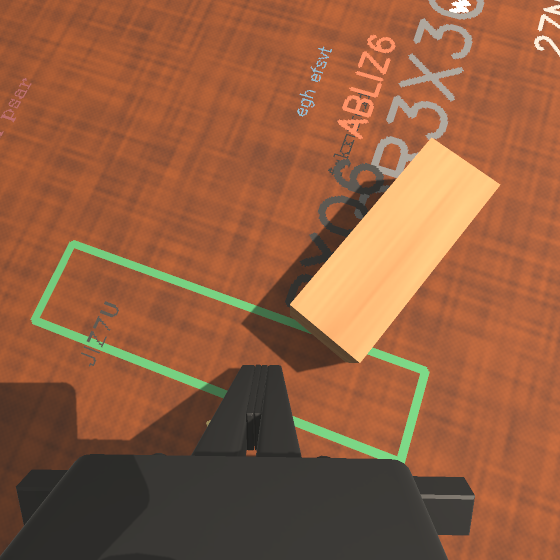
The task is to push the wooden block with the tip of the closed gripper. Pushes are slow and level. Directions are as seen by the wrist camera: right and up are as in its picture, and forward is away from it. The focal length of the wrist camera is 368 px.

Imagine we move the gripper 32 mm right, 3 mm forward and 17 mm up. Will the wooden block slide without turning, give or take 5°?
No

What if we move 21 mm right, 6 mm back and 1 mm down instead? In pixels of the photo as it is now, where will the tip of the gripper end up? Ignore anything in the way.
(321, 387)
